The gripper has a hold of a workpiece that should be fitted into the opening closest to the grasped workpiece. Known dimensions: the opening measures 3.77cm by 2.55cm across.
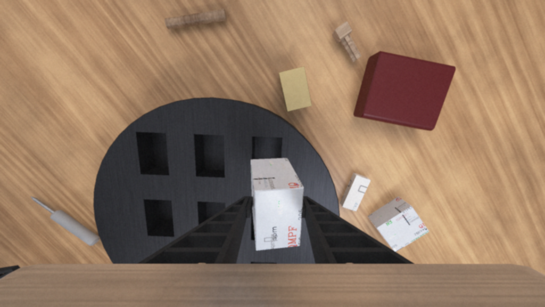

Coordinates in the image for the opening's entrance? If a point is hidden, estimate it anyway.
(266, 158)

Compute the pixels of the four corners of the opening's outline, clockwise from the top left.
(252, 136), (282, 137), (280, 179), (251, 178)

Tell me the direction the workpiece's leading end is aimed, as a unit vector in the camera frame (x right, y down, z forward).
[-0.15, -0.36, 0.92]

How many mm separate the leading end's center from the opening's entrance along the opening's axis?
Unclear when looking along the axis: roughly 36 to 55 mm. A side view would settle it.

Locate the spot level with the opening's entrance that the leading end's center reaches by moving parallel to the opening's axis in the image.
(271, 166)

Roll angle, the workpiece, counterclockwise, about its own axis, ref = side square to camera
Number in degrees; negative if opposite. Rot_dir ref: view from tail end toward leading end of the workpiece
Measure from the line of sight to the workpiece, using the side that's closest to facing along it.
-13

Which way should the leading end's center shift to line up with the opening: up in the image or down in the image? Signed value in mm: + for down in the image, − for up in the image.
-7

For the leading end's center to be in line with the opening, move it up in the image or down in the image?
up

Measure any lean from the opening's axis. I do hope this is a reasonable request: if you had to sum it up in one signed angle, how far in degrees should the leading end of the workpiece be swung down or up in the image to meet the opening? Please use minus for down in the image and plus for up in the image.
-8°

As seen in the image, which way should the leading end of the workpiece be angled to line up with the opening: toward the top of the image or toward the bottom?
bottom

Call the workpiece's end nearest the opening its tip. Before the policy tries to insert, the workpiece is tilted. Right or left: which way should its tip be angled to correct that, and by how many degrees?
Right, 10 degrees

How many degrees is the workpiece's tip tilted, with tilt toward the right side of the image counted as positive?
-10°

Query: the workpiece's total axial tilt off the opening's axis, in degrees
12
